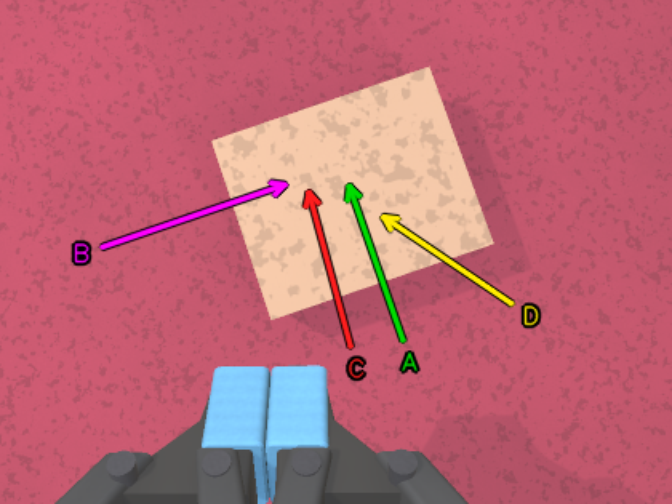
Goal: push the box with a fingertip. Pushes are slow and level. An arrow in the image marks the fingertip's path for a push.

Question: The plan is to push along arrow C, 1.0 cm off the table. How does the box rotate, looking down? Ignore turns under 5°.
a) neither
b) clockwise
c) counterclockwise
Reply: b
